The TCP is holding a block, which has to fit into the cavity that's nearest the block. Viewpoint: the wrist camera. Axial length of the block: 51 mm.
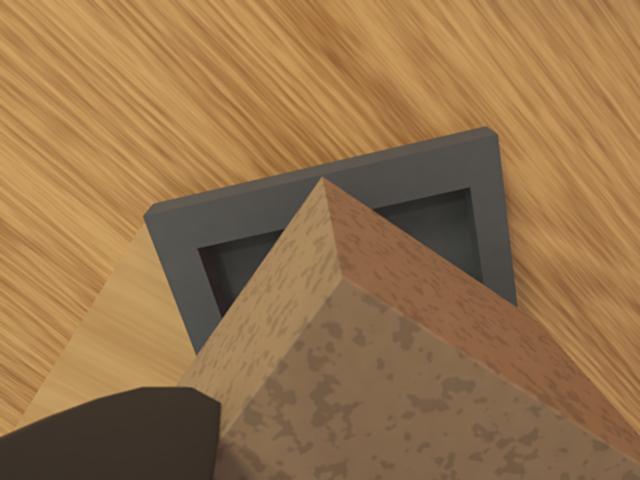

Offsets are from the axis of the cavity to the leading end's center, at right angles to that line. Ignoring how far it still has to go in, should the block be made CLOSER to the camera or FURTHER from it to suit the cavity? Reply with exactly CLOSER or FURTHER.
FURTHER

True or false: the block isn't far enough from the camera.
True

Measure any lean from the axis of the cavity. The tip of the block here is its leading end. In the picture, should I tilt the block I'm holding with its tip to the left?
No

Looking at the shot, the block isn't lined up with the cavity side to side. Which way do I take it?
Right

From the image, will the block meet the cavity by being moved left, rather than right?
No

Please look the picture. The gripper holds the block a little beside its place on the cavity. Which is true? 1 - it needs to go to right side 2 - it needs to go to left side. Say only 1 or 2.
1

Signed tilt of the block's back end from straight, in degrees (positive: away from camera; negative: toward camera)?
-3°

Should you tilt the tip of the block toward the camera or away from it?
toward
